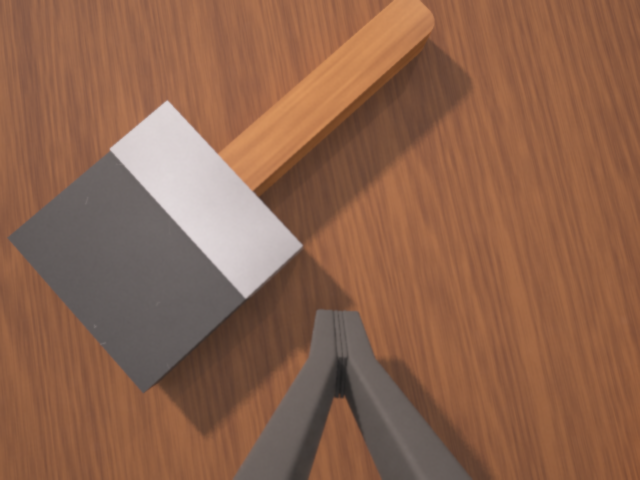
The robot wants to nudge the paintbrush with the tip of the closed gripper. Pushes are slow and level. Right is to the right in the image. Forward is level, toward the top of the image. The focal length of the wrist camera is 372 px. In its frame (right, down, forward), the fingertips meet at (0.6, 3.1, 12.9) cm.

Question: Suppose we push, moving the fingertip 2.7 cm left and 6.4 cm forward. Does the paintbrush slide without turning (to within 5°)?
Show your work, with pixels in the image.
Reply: The push goes from (336, 328) to (260, 147).
In the image, it goes mostly up.
The center of mass is at (217, 194).
The push's line passes right of the center of mass.
Pushing up, right of the center of mass, turns it counterclockwise.
Answer: No.
